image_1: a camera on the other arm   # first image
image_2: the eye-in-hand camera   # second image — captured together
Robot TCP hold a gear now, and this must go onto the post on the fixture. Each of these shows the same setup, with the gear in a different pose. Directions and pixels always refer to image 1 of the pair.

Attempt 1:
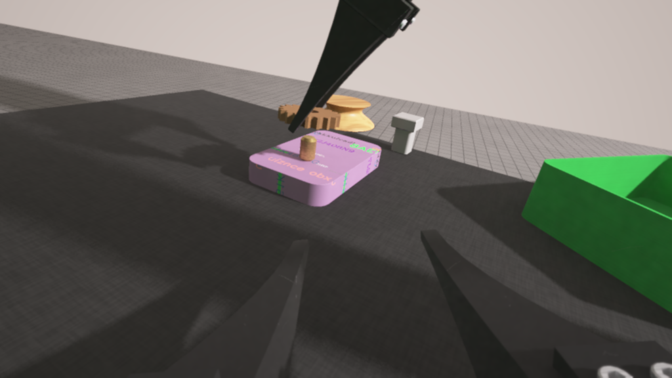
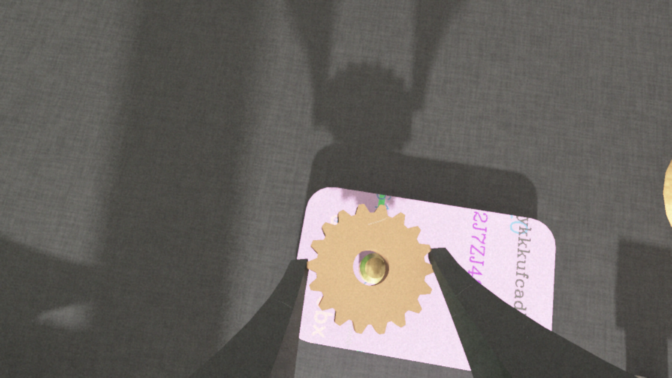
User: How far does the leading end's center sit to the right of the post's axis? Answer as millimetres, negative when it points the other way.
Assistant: -1

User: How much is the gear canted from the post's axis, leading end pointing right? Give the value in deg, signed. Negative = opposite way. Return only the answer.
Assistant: -1

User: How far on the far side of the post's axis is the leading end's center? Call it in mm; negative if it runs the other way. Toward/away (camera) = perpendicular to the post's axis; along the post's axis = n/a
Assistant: -4

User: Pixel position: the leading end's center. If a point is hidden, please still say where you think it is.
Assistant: (308, 121)

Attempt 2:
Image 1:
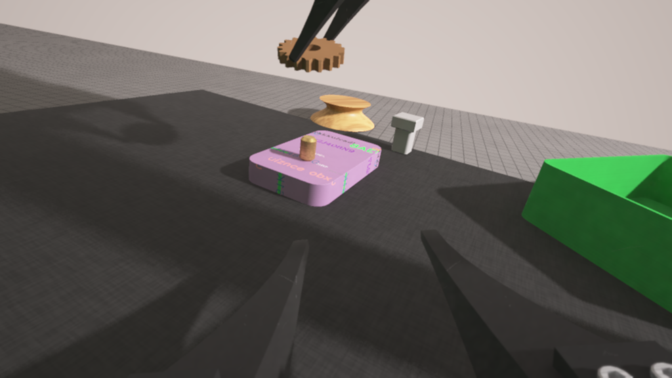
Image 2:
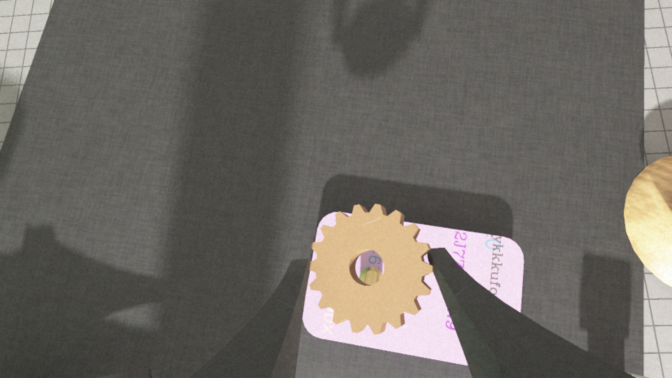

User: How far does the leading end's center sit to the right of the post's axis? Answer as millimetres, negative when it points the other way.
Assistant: -4

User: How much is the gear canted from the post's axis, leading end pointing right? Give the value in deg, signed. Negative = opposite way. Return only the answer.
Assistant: 5

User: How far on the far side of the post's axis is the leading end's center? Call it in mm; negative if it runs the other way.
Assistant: 1

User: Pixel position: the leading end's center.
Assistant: (311, 59)

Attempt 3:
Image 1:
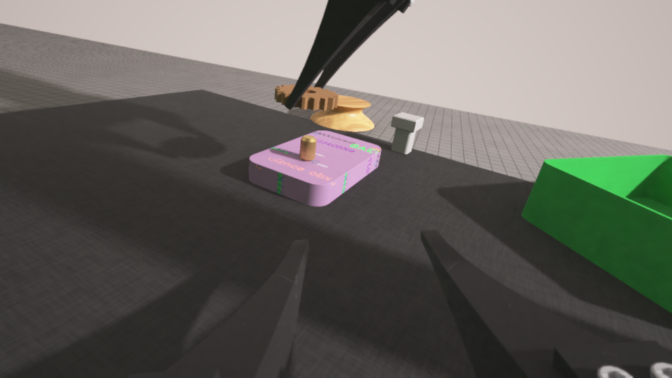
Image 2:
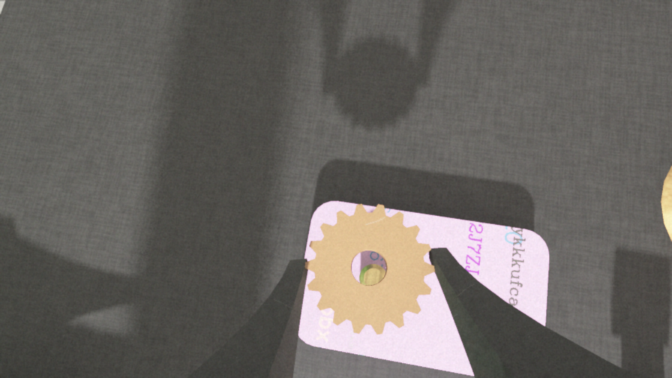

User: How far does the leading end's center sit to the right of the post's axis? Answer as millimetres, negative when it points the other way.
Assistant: -4

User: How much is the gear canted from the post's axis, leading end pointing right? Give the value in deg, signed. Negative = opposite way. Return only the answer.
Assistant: 0

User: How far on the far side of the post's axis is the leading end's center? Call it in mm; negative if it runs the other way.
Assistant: -1

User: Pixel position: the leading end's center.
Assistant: (306, 102)

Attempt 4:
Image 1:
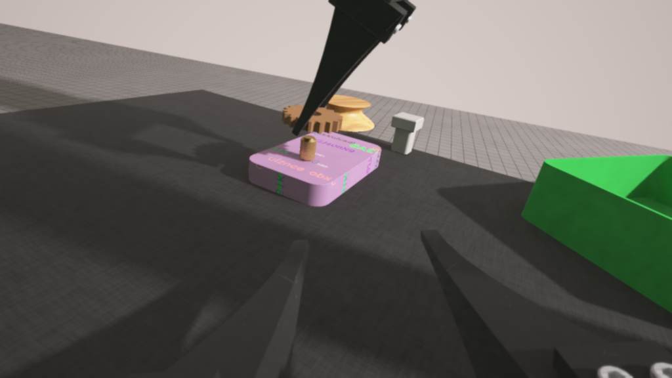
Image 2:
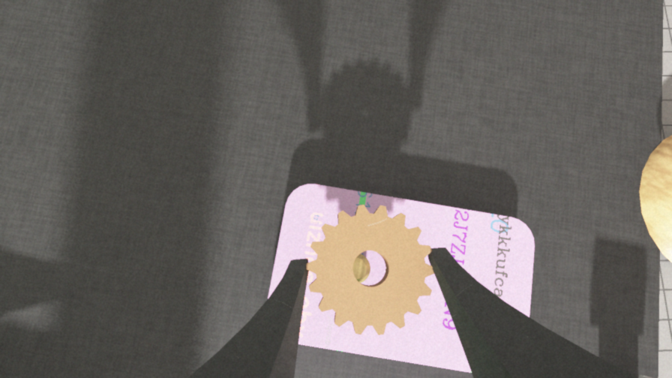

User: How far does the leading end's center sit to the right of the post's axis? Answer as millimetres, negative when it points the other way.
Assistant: 1

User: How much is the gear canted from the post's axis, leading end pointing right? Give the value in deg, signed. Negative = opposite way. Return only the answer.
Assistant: -1

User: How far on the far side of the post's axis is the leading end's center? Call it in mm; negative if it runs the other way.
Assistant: 4

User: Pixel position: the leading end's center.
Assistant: (311, 123)

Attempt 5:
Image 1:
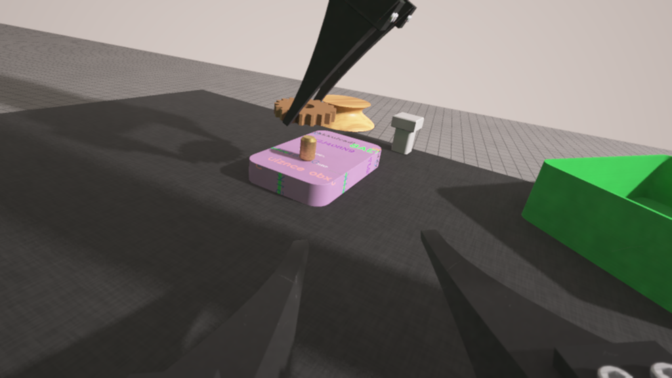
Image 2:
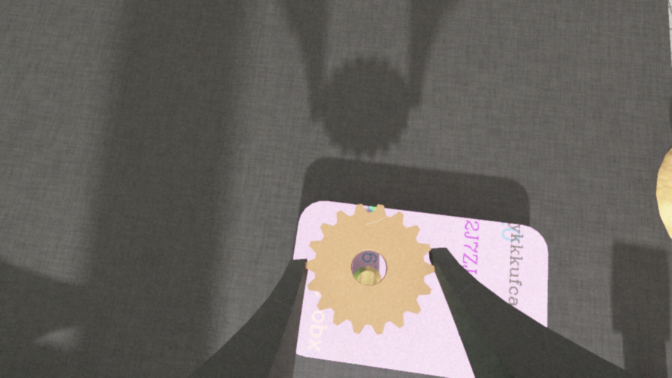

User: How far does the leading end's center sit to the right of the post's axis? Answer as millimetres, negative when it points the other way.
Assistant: -5

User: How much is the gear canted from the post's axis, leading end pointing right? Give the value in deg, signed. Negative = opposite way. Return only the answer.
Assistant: 0

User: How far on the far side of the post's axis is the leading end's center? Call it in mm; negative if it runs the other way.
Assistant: 2

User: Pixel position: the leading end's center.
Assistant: (304, 116)

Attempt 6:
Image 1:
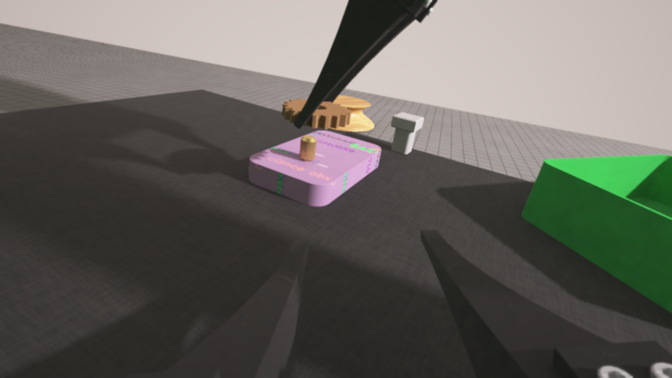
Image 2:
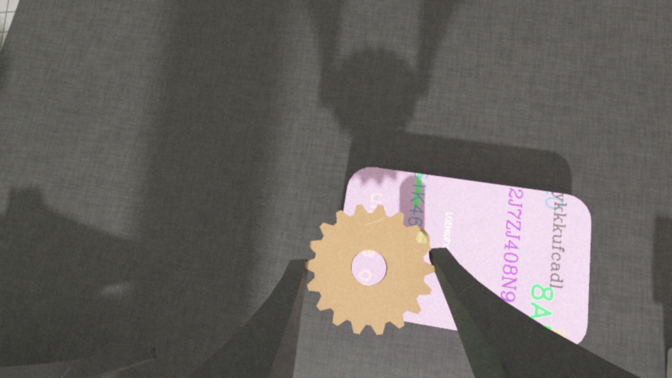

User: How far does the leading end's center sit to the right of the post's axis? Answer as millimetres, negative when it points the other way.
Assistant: 4

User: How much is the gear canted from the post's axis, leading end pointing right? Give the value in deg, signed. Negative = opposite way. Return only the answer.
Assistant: 0

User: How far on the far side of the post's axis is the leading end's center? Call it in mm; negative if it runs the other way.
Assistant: -24

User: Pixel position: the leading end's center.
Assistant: (316, 118)
